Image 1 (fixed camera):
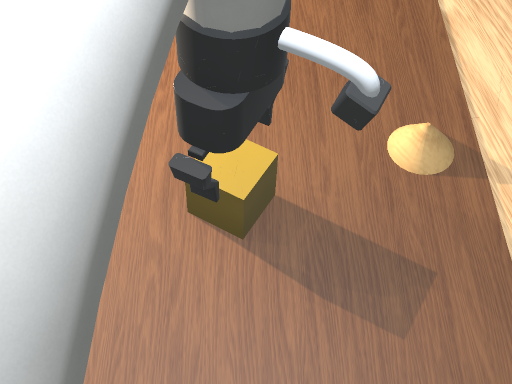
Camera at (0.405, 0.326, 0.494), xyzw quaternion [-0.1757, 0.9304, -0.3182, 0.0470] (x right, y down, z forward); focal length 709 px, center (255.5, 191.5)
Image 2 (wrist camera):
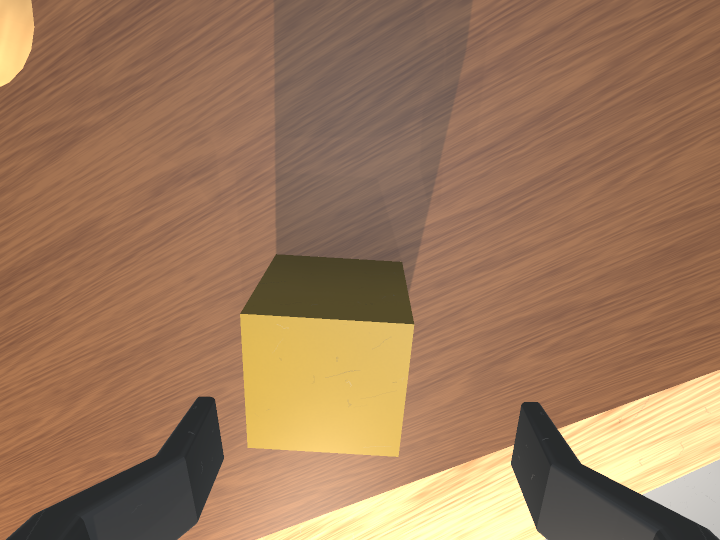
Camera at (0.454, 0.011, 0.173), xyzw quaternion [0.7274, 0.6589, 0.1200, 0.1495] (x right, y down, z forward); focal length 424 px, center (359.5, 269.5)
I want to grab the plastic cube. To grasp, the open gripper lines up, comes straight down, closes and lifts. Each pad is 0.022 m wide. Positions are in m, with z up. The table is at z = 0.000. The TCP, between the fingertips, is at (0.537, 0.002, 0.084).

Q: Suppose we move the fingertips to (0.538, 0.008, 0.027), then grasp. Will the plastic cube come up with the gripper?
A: No

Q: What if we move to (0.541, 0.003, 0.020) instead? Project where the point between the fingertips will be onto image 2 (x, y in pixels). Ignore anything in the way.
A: (371, 327)

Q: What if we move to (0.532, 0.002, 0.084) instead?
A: (365, 419)

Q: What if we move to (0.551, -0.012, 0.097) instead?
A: (317, 519)
